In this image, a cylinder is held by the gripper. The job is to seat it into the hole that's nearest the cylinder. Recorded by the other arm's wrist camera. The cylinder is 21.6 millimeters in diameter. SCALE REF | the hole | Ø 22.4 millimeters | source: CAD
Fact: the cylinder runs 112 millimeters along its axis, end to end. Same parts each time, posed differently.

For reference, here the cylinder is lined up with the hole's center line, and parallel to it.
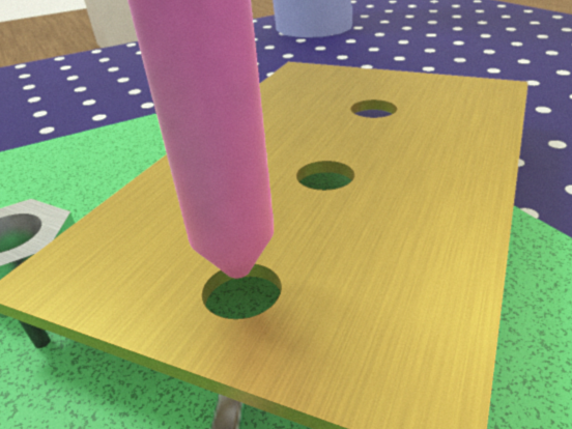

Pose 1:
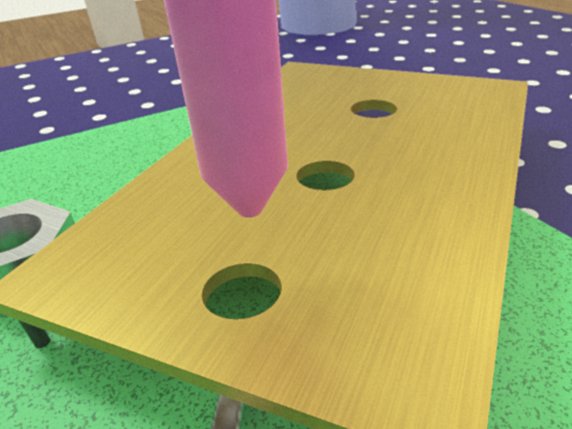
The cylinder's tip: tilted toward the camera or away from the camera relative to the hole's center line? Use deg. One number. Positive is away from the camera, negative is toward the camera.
0.0
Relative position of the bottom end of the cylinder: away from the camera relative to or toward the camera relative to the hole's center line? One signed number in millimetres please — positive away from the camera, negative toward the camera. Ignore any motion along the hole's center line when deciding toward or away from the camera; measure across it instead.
7
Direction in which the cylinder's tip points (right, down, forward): [0.05, 0.78, 0.63]

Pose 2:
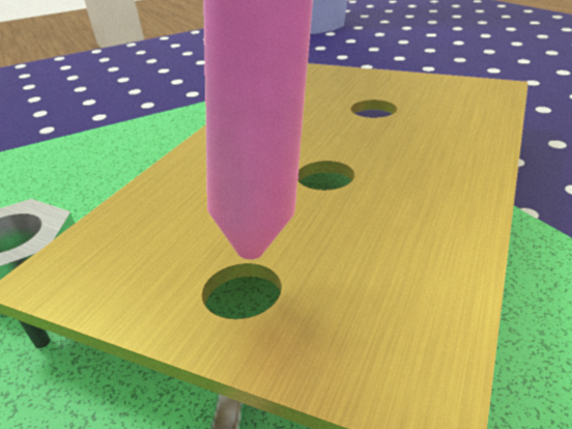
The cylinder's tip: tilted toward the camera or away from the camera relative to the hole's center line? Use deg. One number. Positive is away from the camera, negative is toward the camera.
-7.9
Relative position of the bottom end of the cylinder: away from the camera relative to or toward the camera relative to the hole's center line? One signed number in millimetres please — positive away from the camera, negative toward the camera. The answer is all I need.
-1
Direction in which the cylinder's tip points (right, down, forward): [-0.08, 0.87, 0.49]

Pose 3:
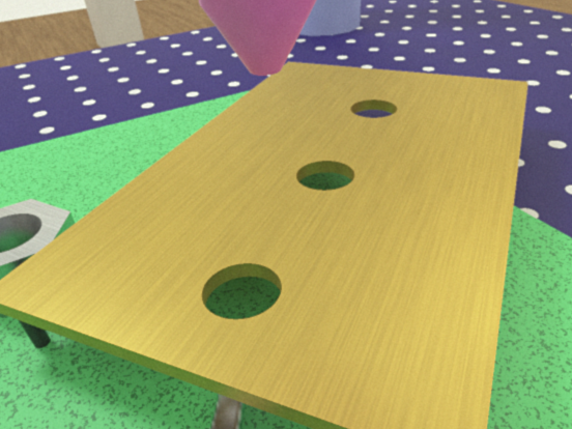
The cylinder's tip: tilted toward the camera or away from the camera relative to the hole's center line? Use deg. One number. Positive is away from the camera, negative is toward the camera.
2.2
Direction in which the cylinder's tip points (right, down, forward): [0.04, 0.75, 0.66]

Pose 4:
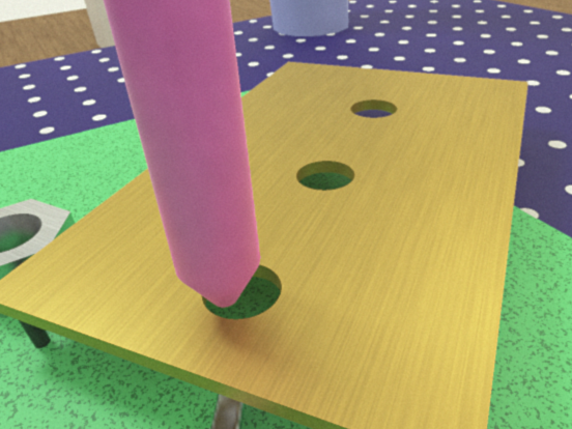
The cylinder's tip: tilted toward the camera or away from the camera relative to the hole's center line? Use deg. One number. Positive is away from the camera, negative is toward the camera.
-2.1
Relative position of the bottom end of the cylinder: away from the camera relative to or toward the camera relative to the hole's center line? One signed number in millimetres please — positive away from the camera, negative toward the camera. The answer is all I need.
-3
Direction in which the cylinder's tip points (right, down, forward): [0.05, 0.80, 0.60]

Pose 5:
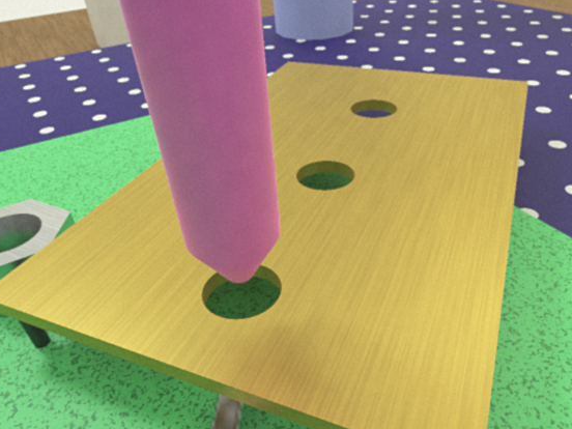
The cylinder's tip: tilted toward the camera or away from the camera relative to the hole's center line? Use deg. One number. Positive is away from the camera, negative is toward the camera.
2.1
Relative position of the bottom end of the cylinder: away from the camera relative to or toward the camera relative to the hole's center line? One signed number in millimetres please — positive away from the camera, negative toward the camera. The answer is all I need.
-10
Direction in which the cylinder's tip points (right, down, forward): [0.04, 0.75, 0.65]

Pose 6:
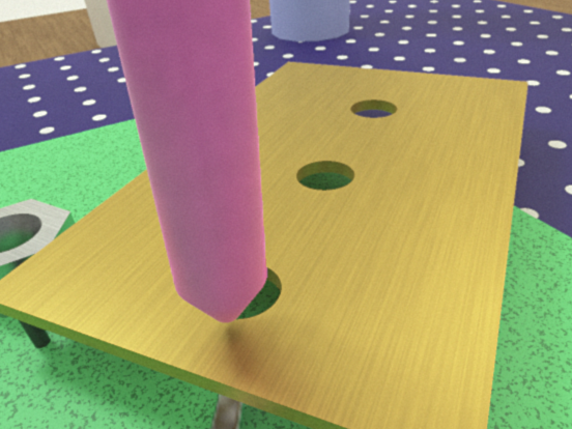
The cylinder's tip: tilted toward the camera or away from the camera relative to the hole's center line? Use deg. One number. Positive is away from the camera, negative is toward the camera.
0.7
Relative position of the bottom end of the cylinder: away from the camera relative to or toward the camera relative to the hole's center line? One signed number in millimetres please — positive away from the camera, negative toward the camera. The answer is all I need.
-12
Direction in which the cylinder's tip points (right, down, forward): [0.00, 0.78, 0.63]

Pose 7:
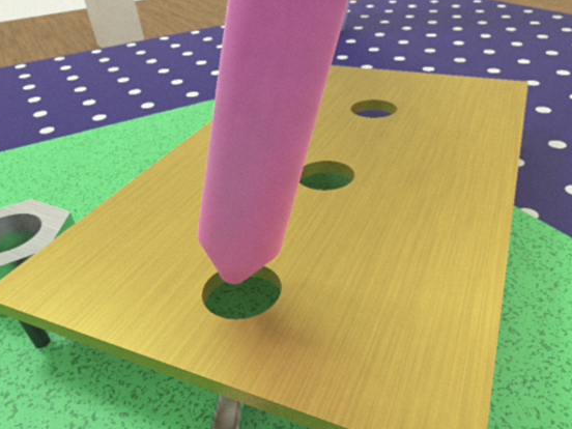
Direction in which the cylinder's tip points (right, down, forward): [-0.23, 0.78, 0.58]
